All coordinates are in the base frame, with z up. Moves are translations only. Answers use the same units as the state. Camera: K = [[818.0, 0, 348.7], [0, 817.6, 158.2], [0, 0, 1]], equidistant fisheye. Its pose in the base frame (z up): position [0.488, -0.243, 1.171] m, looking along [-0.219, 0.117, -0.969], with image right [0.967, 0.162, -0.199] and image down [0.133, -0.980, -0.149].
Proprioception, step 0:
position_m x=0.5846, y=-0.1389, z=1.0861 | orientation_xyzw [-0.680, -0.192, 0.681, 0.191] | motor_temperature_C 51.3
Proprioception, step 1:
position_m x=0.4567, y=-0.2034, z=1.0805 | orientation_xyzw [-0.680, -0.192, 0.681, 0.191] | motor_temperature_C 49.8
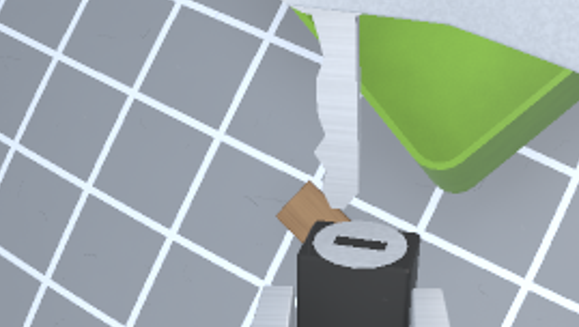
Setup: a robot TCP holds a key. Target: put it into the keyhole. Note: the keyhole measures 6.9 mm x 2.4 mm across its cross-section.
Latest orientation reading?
[-0.680, -0.192, 0.681, 0.191]

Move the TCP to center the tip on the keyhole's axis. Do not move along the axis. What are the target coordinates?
x=0.4621, y=-0.2081, z=1.0882
